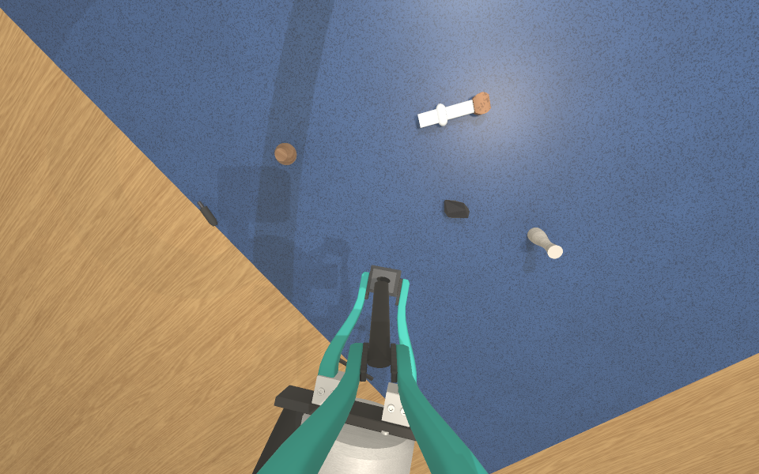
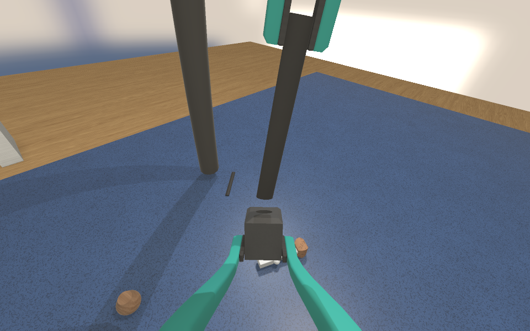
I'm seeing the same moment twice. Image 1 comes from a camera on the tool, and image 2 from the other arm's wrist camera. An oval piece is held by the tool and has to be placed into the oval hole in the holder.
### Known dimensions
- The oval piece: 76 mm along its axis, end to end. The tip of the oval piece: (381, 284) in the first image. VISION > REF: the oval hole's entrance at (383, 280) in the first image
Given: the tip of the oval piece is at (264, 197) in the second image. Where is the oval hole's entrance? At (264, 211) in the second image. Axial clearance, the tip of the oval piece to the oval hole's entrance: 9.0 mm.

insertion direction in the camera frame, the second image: [-0.02, 0.97, 0.23]
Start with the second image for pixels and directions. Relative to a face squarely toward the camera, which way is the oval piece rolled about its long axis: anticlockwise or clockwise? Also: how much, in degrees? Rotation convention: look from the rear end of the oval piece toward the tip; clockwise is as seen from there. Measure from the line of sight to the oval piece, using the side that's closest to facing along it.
Hard to tell from this view: somewhere between 2° anticlockwise and 30° anticlockwise. A closer look or another angle would help.
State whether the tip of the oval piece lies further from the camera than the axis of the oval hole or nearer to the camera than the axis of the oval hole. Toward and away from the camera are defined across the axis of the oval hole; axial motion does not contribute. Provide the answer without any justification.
nearer
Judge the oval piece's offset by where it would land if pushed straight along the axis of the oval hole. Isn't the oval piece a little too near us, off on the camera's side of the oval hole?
Yes
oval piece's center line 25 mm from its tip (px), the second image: (273, 154)
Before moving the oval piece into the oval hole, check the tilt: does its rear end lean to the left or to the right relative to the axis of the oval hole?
right
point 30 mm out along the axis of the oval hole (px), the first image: (378, 279)
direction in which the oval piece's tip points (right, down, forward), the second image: [-0.15, 0.83, 0.54]
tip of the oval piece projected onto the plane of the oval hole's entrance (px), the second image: (264, 213)
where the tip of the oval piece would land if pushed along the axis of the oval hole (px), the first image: (382, 283)
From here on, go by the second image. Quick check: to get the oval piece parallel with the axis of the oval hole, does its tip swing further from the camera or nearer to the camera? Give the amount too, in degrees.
20° nearer
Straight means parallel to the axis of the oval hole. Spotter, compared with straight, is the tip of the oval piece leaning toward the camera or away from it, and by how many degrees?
Away from the camera, 20°
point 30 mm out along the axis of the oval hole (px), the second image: (265, 154)
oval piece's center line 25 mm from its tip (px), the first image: (380, 302)
